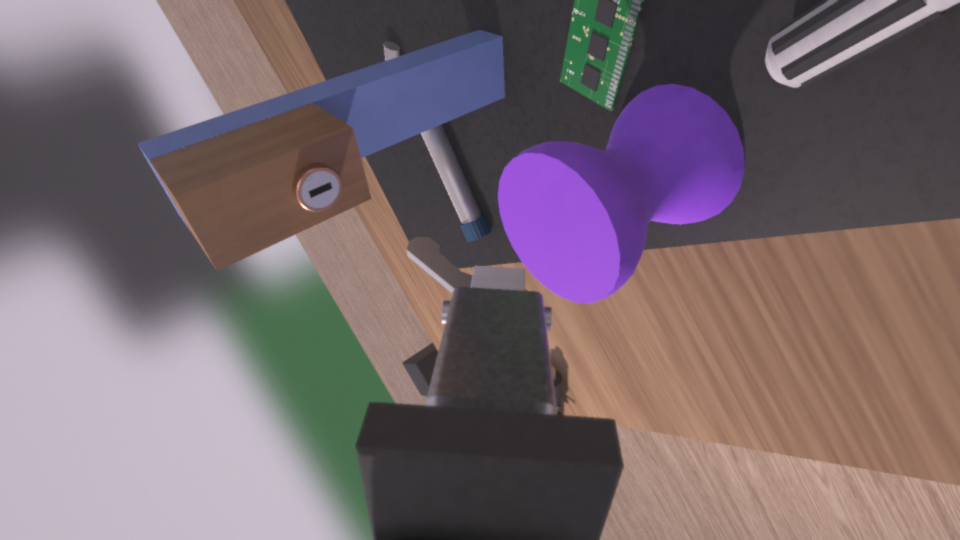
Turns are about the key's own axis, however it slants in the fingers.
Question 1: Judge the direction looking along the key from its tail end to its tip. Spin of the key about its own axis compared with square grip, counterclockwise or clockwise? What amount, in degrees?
counterclockwise, 8 degrees
